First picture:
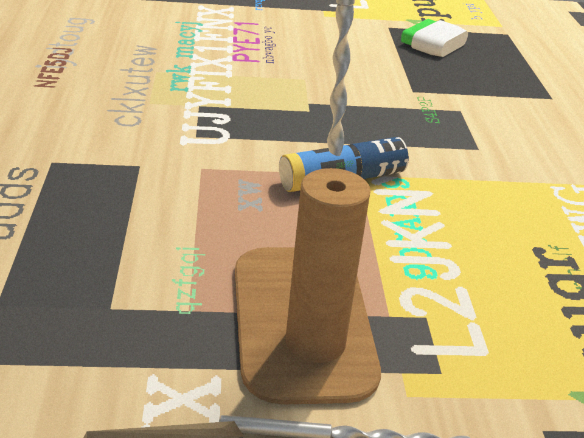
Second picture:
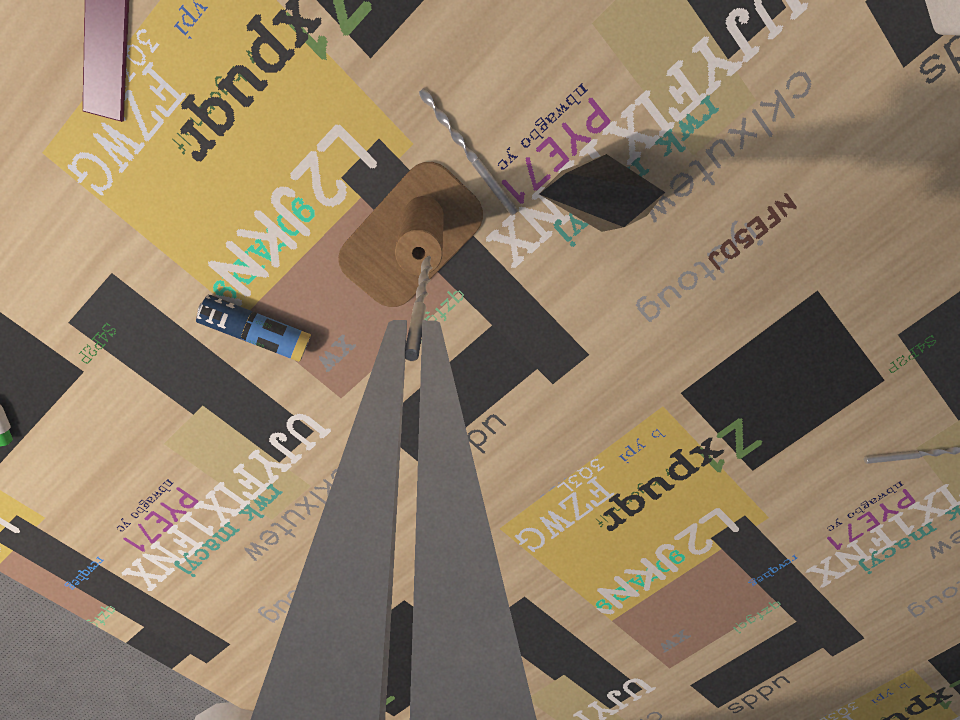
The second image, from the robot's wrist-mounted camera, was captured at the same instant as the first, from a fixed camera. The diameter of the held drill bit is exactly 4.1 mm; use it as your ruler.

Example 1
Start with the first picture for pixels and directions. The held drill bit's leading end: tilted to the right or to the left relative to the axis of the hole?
Right

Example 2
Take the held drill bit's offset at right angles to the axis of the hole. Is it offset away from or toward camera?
Toward

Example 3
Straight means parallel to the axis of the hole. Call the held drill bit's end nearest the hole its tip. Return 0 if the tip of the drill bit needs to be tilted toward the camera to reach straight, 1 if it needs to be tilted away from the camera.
1

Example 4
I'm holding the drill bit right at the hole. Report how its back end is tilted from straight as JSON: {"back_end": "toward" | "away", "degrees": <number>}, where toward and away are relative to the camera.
{"back_end": "away", "degrees": 5.1}
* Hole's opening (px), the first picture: [335, 185]
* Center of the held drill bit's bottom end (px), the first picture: [334, 152]
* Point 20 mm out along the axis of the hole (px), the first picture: [345, 115]
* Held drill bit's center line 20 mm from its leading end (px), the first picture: [340, 73]
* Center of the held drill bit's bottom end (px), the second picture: [427, 260]
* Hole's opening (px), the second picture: [418, 253]
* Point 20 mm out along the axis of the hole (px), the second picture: [416, 270]
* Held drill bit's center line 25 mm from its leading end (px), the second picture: [422, 291]
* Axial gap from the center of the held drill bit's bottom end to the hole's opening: 0.0116 m
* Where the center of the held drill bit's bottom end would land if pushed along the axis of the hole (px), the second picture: [428, 250]
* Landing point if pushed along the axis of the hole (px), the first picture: [329, 192]

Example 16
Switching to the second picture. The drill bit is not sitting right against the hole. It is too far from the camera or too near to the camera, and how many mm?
Too near to the camera, by 1.5 mm.

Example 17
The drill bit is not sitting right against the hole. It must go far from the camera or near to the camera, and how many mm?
Far from the camera, by 1.5 mm.
